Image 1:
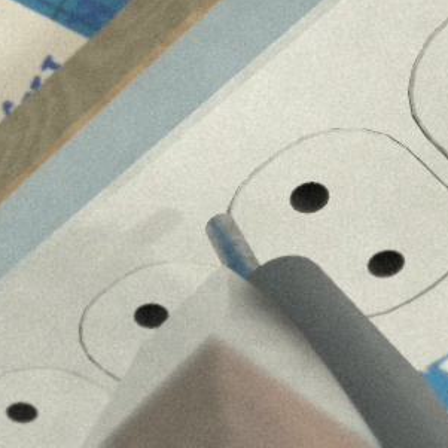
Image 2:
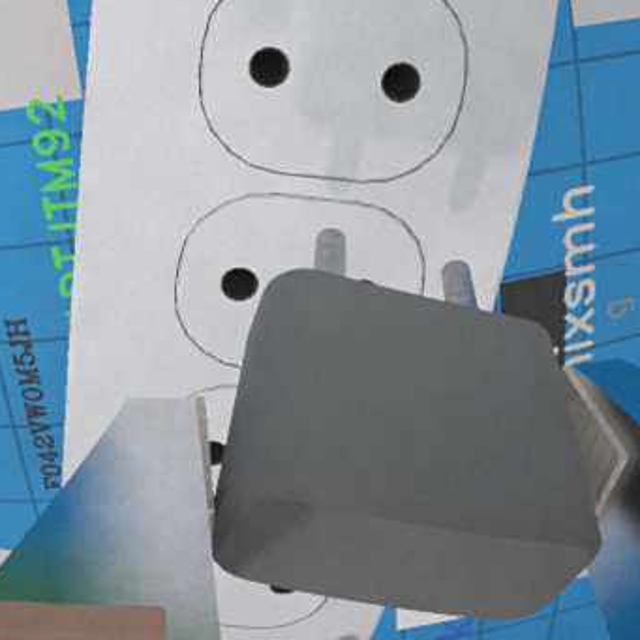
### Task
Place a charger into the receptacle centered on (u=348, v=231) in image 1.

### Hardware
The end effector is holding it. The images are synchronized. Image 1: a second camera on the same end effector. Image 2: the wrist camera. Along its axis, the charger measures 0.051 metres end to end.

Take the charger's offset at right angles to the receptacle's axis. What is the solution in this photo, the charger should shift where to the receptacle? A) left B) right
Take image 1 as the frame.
B

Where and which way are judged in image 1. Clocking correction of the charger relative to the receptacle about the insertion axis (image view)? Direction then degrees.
CCW 7 deg

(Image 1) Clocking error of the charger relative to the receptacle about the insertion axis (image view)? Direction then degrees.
CW 7 deg

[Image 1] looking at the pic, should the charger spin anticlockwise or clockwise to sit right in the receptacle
anticlockwise

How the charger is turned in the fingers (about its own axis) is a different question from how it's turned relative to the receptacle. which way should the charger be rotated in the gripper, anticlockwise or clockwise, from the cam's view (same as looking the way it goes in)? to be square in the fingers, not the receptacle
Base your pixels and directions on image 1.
anticlockwise

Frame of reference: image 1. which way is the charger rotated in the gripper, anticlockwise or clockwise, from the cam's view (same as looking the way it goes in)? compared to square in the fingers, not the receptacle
clockwise

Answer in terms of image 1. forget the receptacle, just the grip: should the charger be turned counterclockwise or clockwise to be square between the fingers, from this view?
counterclockwise

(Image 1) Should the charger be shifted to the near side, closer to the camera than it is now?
No

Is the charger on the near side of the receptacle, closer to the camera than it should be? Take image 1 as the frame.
Yes

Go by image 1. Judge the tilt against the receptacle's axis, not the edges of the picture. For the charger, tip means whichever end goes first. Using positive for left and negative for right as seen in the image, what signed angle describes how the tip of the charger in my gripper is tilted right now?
12°

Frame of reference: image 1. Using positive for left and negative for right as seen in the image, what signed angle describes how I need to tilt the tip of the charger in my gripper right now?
-12°

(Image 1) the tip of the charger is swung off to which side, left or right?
left
